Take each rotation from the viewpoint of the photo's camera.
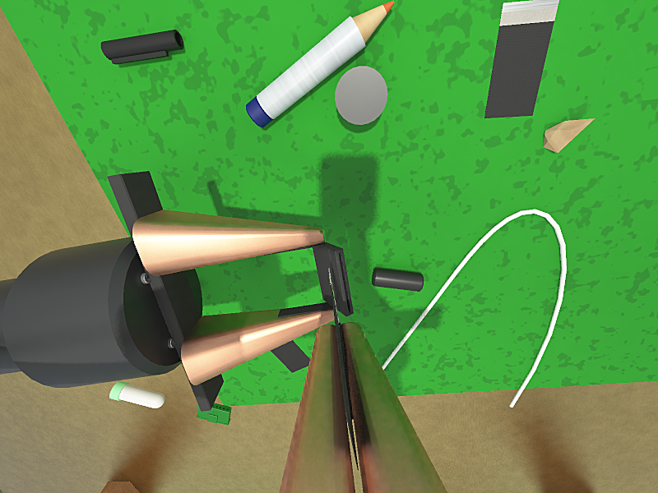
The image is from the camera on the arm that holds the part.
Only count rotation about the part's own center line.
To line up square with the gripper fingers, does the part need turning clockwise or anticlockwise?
clockwise
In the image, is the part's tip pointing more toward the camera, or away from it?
away
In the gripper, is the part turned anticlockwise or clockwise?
anticlockwise
